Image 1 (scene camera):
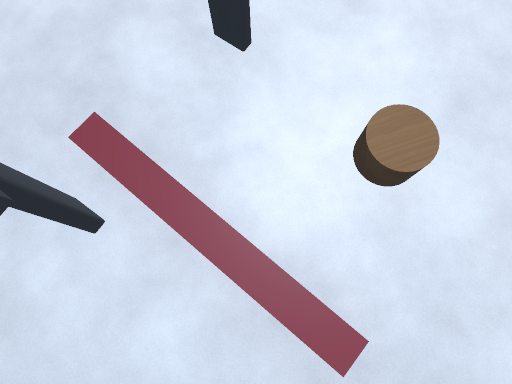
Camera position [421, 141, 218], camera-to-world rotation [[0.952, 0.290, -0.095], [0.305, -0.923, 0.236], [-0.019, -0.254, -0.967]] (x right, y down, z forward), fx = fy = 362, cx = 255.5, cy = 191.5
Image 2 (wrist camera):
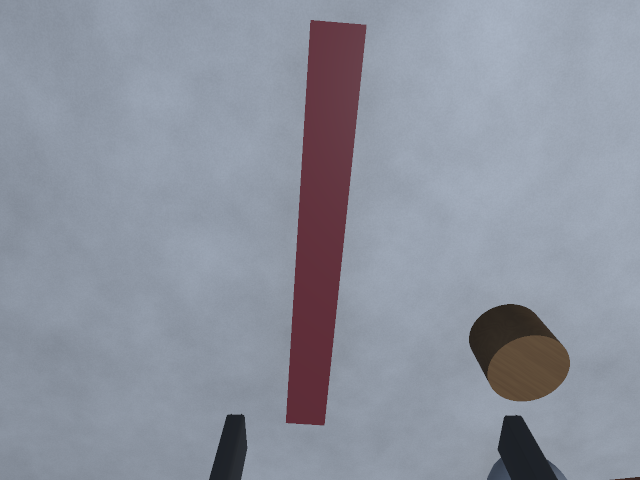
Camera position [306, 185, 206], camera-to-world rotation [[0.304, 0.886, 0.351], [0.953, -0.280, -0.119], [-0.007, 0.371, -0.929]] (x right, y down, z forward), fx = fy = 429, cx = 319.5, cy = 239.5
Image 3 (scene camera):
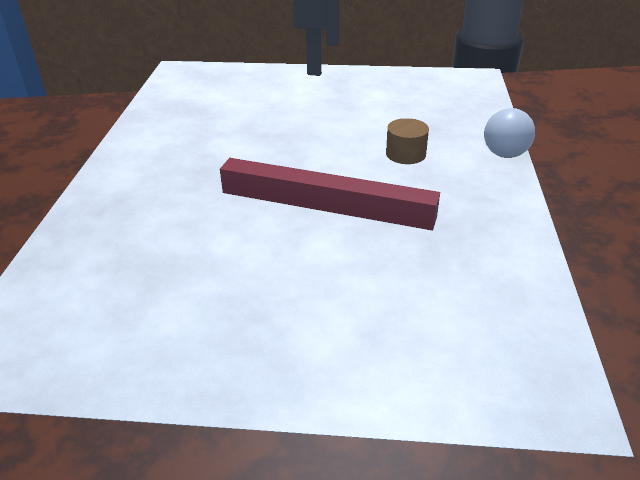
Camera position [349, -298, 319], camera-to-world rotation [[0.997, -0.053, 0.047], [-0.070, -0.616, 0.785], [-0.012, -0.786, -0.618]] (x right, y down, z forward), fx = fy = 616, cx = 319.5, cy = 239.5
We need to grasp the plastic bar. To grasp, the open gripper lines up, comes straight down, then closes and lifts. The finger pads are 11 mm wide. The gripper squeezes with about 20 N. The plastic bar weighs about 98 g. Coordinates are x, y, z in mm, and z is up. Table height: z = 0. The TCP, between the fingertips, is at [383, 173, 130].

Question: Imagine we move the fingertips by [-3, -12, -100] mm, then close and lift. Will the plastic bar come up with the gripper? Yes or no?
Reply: No
